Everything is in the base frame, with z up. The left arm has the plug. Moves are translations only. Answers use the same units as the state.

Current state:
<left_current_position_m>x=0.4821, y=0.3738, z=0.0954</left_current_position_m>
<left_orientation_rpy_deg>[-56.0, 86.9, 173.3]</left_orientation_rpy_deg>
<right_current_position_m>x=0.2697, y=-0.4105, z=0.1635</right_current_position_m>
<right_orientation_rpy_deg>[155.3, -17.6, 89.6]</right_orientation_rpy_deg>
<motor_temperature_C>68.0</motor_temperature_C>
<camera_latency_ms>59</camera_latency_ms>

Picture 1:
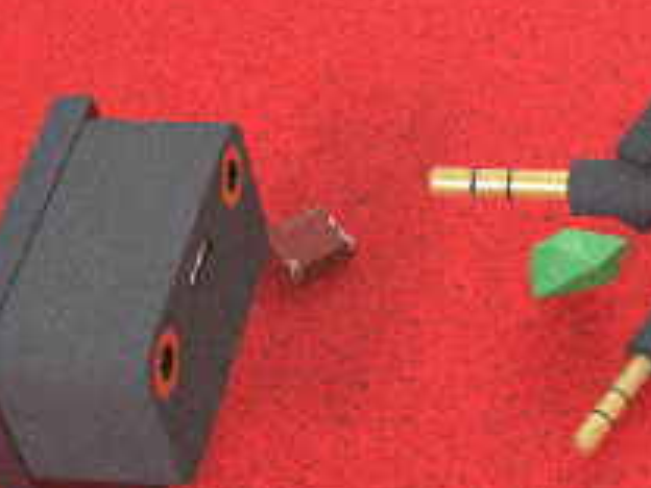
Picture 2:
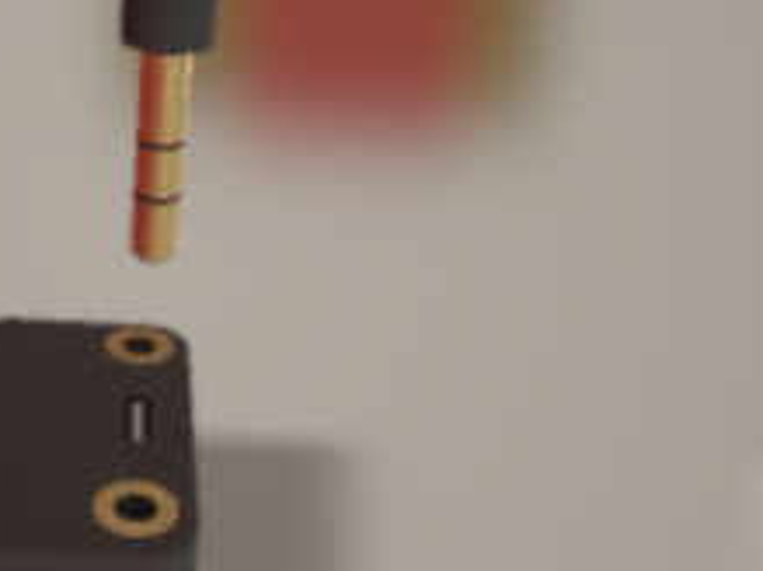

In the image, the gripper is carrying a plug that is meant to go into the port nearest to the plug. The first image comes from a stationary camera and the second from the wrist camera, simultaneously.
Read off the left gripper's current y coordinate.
0.3738
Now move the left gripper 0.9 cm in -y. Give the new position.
x=0.4821, y=0.3648, z=0.0954
